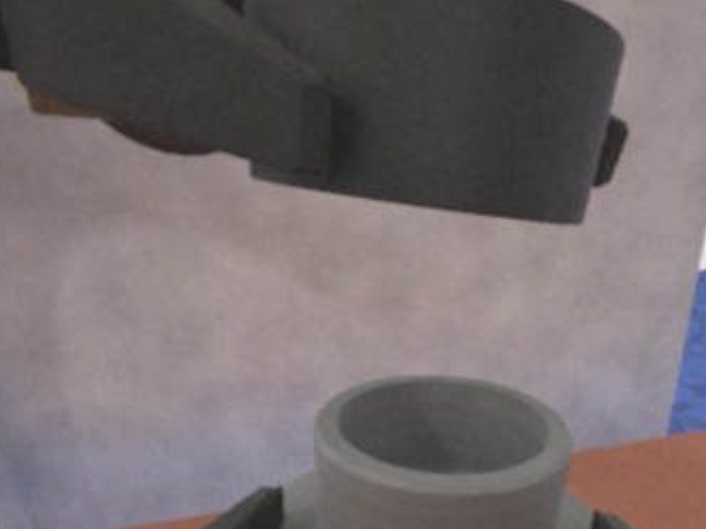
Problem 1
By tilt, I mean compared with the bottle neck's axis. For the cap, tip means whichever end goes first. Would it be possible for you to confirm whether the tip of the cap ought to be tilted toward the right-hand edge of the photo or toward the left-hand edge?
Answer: It ought to be tilted toward the right-hand edge.

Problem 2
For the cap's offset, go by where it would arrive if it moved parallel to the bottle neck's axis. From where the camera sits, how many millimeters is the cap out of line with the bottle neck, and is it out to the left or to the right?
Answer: 5.5 mm, to the left

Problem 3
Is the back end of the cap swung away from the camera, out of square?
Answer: Yes

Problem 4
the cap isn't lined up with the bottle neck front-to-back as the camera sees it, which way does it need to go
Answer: forward, toward the camera
